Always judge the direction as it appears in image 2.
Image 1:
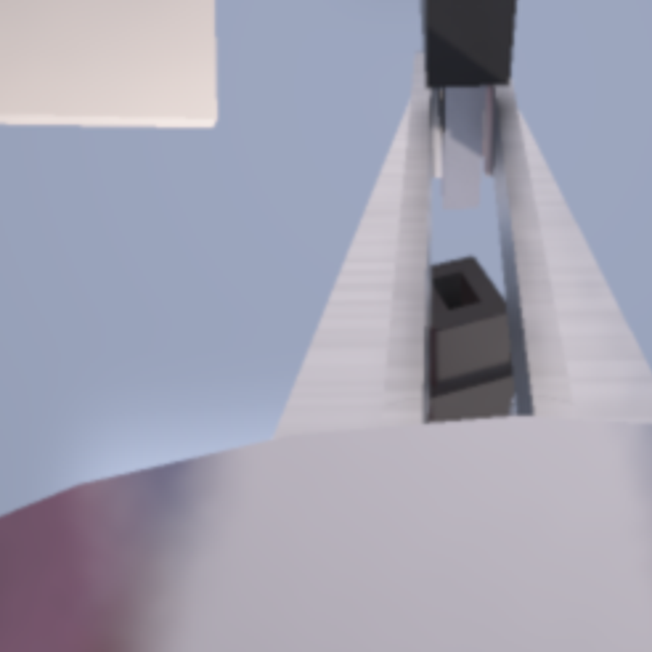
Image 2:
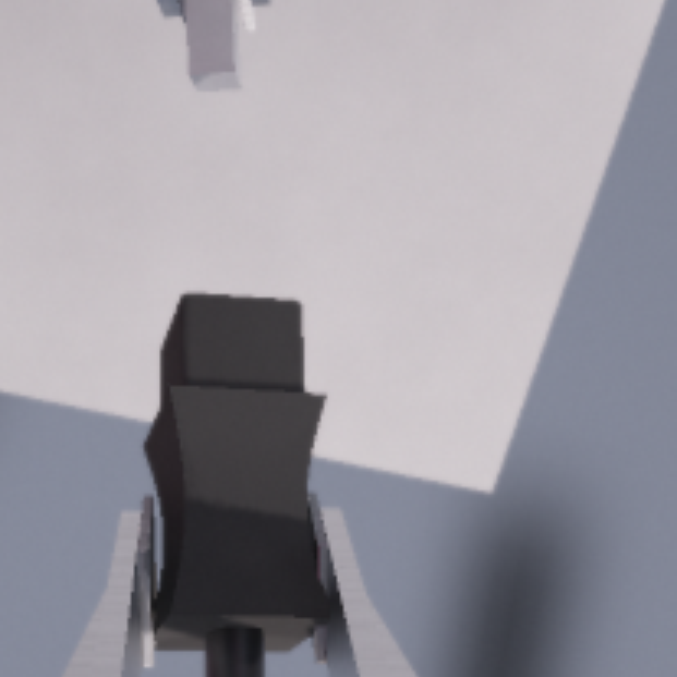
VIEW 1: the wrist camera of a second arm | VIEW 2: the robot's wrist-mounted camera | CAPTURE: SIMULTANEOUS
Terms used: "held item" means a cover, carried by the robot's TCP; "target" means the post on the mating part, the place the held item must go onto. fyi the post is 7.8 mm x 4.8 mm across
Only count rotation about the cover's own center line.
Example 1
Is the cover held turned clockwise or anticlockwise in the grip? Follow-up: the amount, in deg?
11 deg clockwise

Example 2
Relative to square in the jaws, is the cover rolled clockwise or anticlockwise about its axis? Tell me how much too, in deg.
11 deg clockwise

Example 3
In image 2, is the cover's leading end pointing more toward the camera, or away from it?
Away
